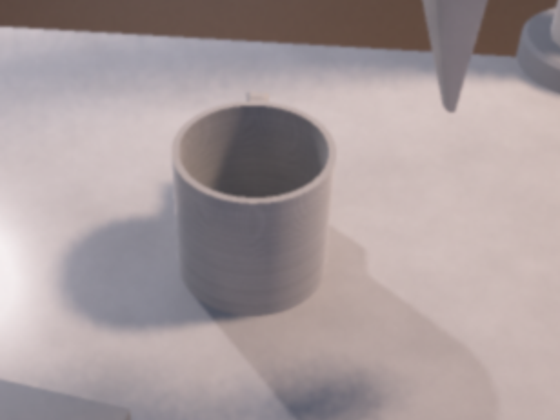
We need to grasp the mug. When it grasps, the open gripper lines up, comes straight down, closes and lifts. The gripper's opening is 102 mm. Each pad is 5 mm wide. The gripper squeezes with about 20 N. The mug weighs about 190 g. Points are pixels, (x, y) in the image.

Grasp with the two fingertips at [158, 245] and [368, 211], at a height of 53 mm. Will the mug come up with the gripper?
No.
